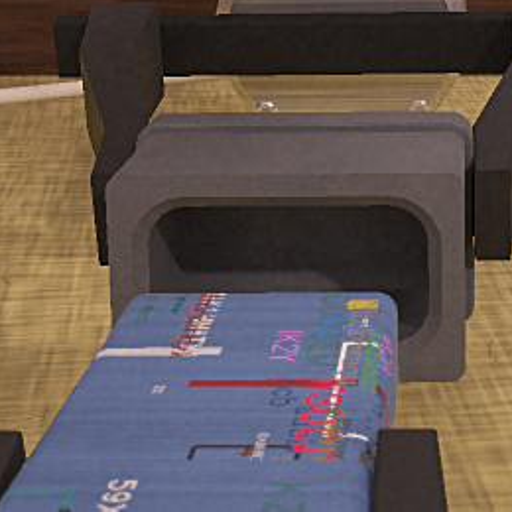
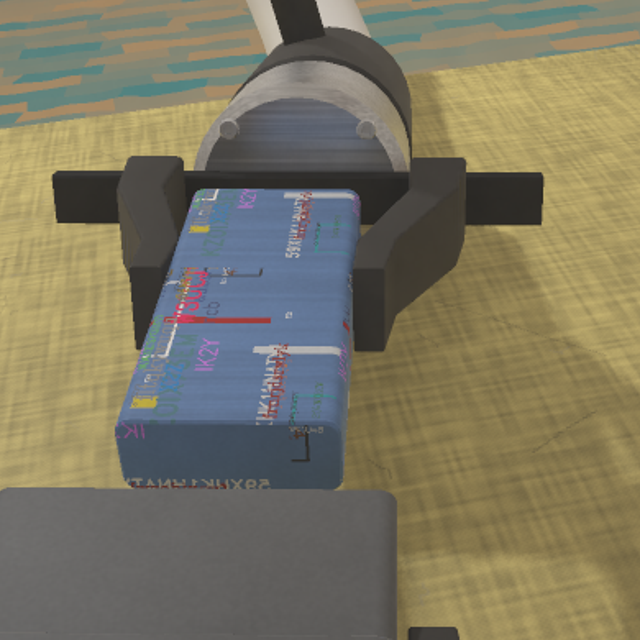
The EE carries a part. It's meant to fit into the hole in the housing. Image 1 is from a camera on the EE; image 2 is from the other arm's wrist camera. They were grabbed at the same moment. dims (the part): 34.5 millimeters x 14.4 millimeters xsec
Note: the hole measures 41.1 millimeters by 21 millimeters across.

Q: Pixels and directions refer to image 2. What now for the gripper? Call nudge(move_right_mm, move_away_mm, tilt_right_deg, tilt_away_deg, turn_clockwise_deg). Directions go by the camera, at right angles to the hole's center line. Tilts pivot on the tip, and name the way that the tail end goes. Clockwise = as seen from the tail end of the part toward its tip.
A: nudge(0.0, 0.0, 0, 0, 0)
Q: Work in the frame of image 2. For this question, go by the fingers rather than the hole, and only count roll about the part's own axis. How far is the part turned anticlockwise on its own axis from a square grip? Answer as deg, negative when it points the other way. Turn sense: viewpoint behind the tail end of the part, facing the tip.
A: 0.0
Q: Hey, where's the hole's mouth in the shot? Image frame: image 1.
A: x=287, y=279
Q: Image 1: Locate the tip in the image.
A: x=263, y=345
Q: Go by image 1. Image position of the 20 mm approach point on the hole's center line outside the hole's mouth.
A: x=267, y=335
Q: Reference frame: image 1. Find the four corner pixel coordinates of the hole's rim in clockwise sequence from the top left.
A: x=143, y=210, x=427, y=209, x=429, y=347, x=149, y=349
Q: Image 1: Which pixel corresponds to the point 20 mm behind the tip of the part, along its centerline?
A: x=237, y=418
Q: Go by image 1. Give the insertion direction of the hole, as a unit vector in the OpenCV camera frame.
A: [0.01, -0.14, 0.99]
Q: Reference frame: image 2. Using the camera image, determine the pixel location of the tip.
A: x=230, y=457
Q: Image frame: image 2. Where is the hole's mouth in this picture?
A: x=206, y=573
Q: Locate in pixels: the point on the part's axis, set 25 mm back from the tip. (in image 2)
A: x=249, y=358
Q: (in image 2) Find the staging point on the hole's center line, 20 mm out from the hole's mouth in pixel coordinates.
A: x=227, y=471
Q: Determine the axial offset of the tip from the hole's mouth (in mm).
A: 23.0 mm
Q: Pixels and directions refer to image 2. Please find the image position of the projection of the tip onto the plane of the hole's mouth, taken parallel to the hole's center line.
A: x=206, y=573
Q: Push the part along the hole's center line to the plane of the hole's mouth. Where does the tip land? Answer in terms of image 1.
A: x=287, y=279
